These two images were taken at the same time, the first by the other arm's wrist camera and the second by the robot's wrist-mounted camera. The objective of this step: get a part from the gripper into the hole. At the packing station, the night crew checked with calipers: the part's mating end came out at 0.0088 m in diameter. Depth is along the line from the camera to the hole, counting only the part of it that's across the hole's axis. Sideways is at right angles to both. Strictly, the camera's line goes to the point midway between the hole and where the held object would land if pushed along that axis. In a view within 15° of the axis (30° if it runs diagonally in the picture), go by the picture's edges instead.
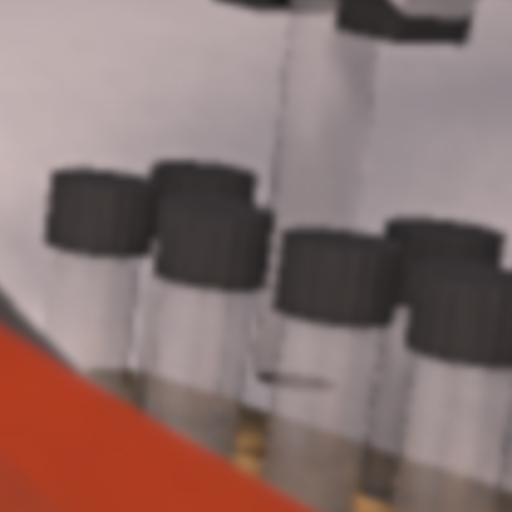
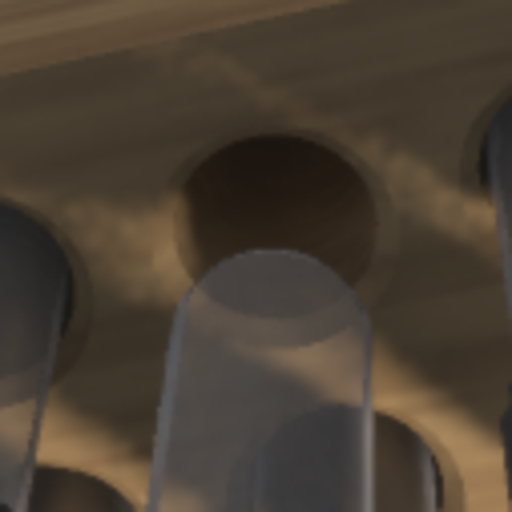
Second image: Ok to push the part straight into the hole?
Yes. It's lined up and straight, so push it straight in.
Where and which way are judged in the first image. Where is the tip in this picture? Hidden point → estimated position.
(295, 381)
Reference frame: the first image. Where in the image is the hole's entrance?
(286, 451)
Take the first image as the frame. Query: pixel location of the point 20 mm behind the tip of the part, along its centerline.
(316, 190)
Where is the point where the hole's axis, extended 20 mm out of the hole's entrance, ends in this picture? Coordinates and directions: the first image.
(310, 263)
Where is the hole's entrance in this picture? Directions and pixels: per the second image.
(275, 239)
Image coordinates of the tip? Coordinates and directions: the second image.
(272, 330)
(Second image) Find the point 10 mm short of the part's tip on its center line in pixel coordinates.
(262, 473)
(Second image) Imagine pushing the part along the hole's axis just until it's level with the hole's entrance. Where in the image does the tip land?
(275, 239)
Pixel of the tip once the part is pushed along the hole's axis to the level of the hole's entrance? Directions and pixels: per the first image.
(286, 451)
